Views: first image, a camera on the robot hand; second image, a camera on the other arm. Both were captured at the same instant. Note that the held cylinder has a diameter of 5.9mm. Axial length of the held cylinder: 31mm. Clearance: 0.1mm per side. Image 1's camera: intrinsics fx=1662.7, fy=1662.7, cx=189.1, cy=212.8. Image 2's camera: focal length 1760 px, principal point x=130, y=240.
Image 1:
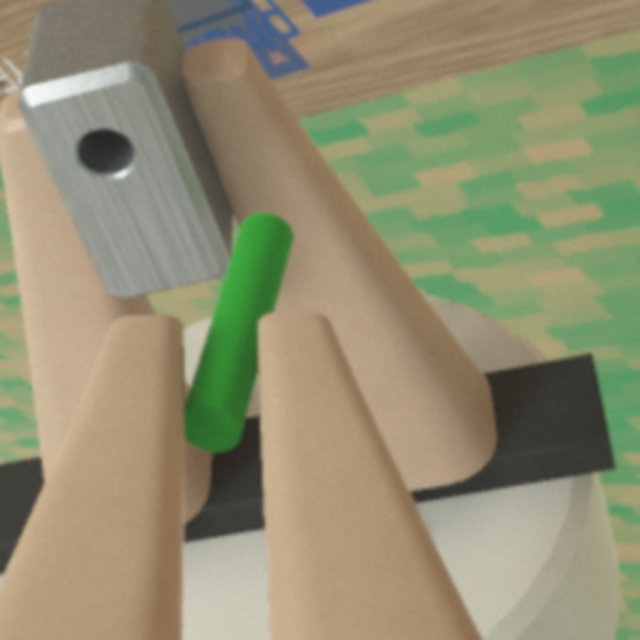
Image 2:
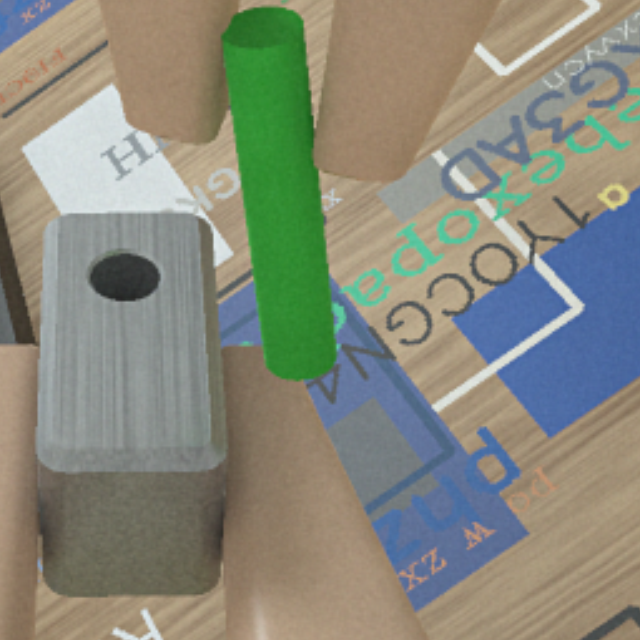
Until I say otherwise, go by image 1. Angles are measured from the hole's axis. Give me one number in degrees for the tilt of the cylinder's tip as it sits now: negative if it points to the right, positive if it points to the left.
-10°

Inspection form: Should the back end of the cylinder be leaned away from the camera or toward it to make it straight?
The back end should be leaned 2° away from the camera.

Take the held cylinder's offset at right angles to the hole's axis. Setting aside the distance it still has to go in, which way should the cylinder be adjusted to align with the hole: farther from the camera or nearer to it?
Nearer

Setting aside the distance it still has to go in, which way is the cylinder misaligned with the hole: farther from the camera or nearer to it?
Farther

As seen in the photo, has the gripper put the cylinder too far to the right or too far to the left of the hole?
It has put it too far to the right.
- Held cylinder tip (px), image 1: x=266, y=234
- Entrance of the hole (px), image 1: x=105, y=154
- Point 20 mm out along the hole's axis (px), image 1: x=88, y=278
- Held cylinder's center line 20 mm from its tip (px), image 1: x=231, y=355
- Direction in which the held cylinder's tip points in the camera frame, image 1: [0.21, -0.59, 0.78]
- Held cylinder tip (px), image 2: x=300, y=356
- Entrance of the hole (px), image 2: x=125, y=274
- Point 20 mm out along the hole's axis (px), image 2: x=125, y=90
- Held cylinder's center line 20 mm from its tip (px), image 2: x=276, y=151
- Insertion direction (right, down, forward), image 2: [0.00, 0.75, 0.67]
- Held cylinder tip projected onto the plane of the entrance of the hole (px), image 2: x=298, y=382
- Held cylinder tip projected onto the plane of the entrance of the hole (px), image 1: x=267, y=216

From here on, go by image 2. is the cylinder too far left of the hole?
no

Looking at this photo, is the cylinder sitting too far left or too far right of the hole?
It's sitting too far right.
